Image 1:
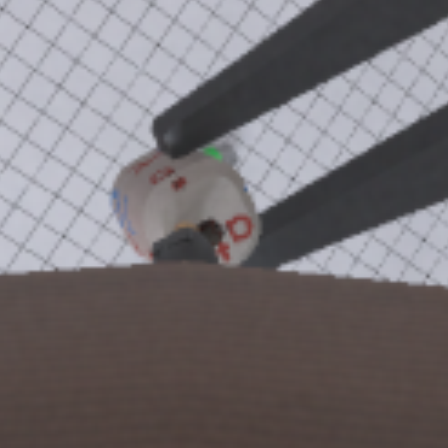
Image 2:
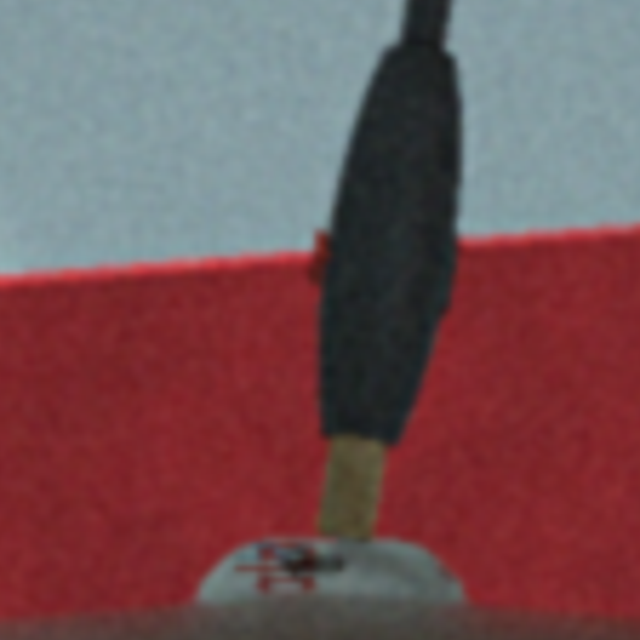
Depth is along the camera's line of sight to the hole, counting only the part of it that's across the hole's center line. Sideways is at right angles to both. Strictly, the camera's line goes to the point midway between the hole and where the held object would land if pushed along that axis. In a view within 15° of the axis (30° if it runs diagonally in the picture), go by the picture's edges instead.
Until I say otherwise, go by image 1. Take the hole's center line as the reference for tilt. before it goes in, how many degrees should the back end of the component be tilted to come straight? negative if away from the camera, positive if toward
-18°
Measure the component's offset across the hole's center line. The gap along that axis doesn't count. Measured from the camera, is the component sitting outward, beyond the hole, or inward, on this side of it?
Inward
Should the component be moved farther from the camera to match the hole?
Yes
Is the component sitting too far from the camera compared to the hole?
No
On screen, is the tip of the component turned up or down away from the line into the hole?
up
